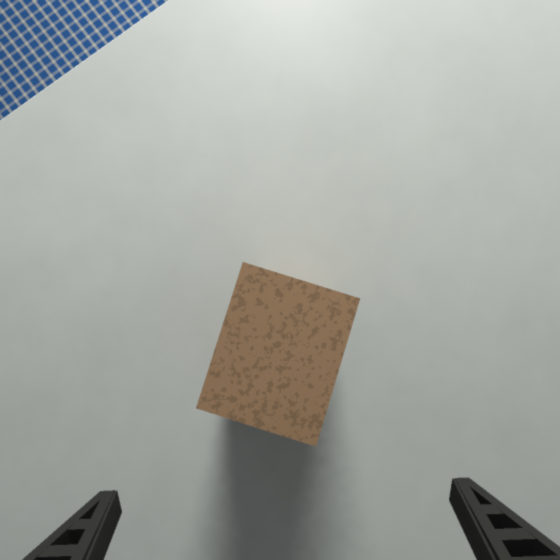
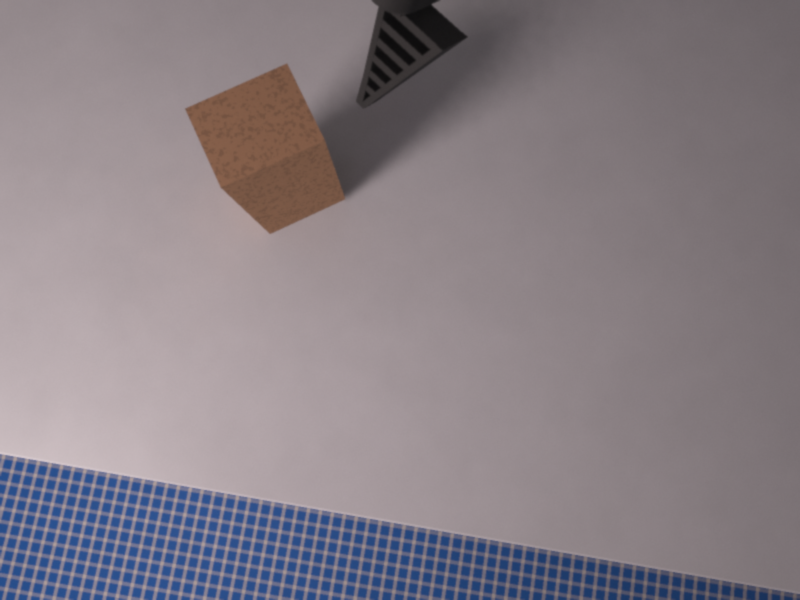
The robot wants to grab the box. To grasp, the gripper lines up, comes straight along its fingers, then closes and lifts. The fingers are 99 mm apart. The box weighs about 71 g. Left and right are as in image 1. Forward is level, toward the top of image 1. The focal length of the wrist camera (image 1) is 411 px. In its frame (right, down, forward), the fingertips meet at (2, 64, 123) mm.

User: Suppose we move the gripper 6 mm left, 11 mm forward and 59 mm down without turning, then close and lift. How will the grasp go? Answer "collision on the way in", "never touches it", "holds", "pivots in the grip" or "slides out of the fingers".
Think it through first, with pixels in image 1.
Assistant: Open fingertips: (158, 413) and (381, 405)
Their height above the table: 73 mm
Way in: clear.
The fingers overlap it by 23 mm from their tips.
They meet a corner or a slope.
That's too steep for friction to hold.
Answer: slides out of the fingers
